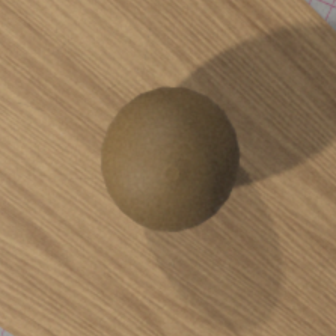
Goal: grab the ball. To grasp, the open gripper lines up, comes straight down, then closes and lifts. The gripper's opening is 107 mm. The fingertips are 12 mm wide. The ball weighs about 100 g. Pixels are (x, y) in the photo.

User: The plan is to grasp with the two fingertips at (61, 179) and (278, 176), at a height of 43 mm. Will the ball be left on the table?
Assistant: No.
